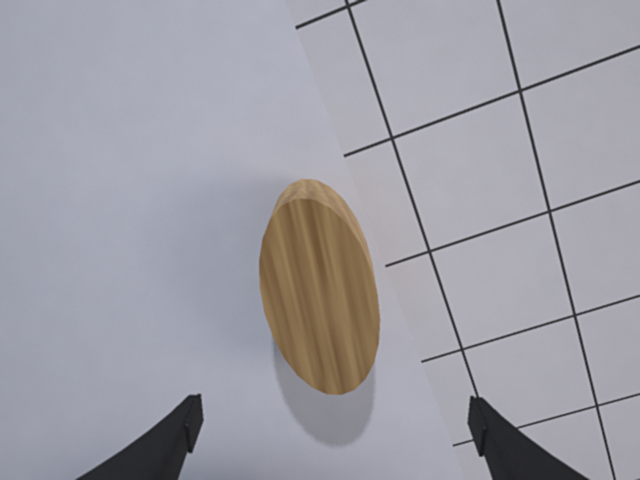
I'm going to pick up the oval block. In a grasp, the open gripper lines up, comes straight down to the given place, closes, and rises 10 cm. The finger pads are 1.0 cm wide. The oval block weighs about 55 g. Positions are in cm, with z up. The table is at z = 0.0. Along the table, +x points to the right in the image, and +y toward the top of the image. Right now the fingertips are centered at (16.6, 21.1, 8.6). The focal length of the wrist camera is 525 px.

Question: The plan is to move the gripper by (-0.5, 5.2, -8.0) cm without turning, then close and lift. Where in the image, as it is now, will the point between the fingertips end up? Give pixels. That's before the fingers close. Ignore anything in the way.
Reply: (323, 172)

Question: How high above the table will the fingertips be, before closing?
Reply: 0.6 cm

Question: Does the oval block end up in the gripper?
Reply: No
